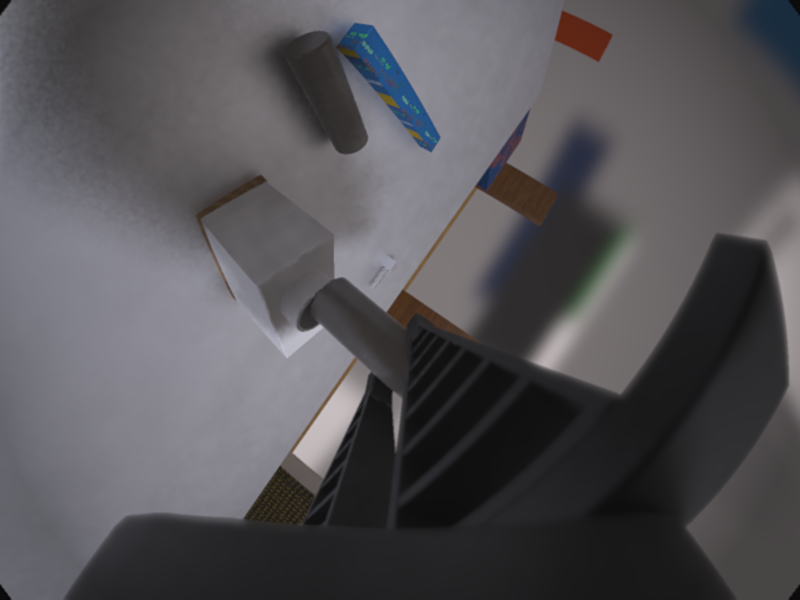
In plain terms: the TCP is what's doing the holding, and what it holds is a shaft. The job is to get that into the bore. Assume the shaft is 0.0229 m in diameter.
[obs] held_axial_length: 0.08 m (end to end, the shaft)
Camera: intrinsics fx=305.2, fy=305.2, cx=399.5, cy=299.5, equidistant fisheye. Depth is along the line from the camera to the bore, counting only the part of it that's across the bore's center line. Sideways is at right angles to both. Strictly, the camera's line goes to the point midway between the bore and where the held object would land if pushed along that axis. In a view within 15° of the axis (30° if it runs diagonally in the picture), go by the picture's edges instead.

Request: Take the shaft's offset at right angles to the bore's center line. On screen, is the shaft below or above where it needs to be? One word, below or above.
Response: above

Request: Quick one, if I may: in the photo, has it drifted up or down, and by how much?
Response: Up, 6.9 mm
